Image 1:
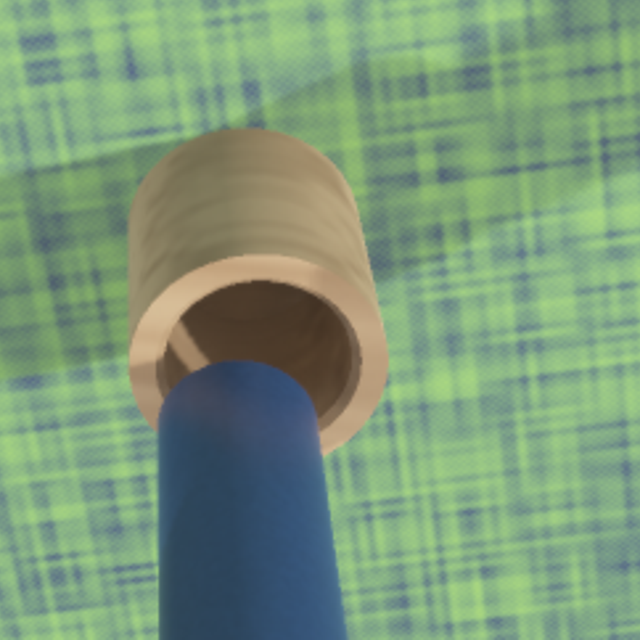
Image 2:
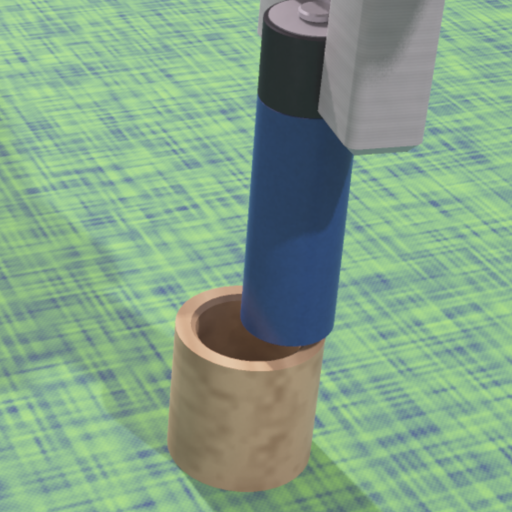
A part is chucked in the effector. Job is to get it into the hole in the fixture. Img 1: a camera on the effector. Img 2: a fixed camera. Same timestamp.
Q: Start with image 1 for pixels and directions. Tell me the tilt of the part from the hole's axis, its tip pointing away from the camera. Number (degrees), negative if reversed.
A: +1
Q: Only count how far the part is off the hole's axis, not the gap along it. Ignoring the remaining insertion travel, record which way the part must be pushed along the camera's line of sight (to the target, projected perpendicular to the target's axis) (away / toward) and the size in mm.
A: Toward, 4.9 mm
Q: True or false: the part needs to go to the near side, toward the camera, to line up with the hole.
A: True
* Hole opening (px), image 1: [258, 366]
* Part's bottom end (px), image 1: [237, 426]
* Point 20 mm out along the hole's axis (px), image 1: [275, 516]
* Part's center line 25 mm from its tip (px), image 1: [251, 622]
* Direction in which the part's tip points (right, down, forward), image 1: [0.01, -0.36, 0.93]
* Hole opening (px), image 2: [250, 326]
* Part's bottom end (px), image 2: [286, 320]
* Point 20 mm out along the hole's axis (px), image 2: [261, 213]
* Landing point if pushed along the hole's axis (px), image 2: [285, 330]
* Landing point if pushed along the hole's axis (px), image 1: [235, 413]
